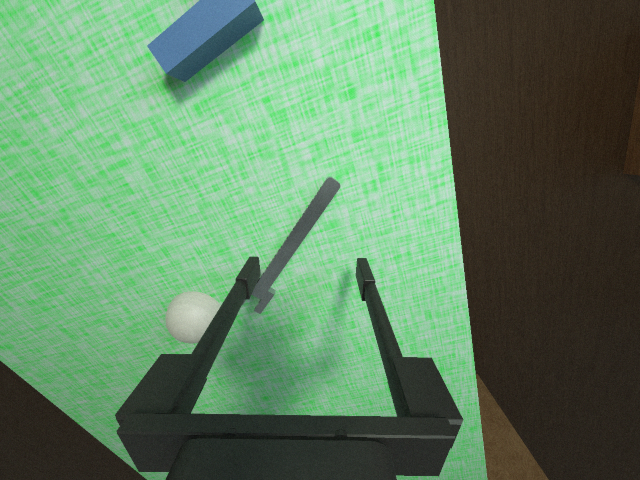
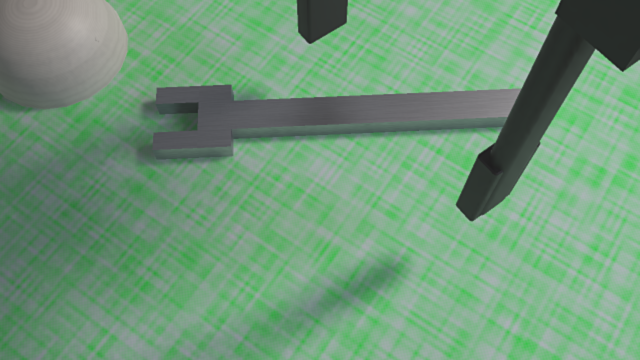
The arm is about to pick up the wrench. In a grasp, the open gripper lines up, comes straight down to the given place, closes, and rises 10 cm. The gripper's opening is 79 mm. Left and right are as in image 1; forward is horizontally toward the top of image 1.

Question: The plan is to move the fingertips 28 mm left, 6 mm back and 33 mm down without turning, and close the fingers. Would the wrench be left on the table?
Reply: No.

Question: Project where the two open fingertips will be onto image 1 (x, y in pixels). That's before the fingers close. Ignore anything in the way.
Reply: (240, 254) and (321, 255)

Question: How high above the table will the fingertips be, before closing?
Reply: 3 mm

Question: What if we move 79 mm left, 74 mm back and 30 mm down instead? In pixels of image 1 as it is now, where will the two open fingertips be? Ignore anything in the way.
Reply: (200, 312) and (274, 313)

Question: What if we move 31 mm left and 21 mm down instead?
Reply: (231, 254) and (318, 255)

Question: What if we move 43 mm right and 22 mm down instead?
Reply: (313, 253) and (400, 255)

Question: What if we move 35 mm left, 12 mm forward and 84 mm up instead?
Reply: (139, 331) and (307, 334)

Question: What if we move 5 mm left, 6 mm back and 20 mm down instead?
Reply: (260, 261) and (347, 262)

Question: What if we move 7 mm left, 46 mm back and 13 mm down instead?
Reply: (260, 301) and (343, 302)

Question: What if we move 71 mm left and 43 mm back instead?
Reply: (185, 307) and (273, 309)
